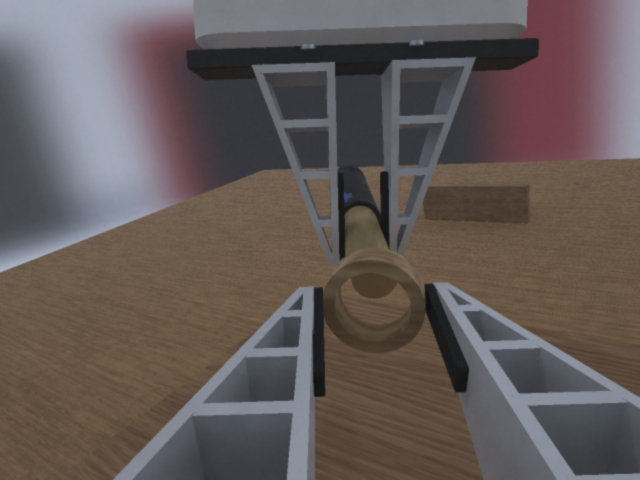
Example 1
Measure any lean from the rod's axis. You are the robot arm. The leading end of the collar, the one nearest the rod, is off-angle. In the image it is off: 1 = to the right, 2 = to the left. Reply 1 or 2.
1
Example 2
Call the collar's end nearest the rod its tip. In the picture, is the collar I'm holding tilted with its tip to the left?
No
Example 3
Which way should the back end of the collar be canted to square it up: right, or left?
It should be canted right.
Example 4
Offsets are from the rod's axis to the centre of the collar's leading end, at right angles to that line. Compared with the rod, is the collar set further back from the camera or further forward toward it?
Further forward
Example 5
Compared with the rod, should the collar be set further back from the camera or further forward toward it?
Further back
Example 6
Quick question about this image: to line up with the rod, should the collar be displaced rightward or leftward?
It should be displaced rightward.
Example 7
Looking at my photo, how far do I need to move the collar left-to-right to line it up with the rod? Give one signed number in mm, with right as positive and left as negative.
+0.7 mm
